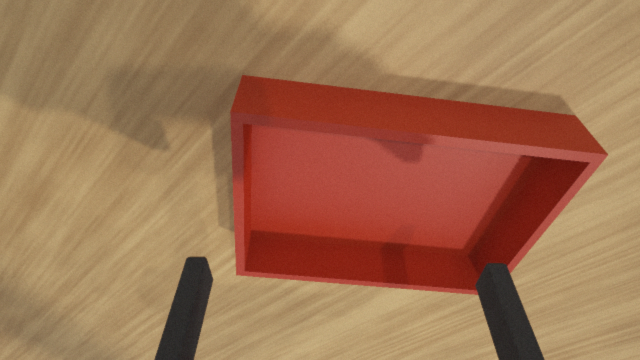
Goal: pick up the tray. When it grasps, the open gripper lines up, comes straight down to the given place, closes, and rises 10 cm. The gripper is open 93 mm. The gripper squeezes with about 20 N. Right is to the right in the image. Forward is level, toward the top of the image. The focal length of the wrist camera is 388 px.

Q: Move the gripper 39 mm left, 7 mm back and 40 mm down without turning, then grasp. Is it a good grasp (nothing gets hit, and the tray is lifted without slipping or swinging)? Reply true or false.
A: true
